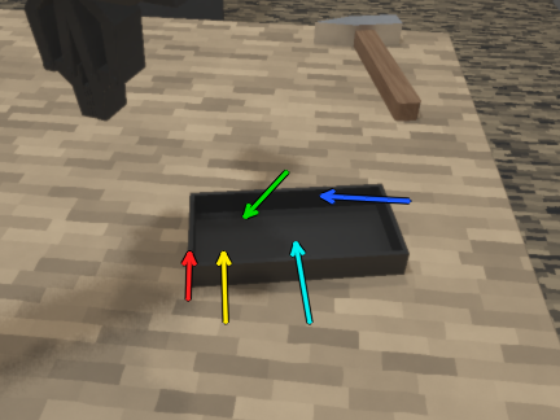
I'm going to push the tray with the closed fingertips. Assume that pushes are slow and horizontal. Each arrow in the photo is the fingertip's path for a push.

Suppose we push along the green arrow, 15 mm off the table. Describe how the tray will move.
It slides, and turns counterclockwise by about 25° (seen from above).
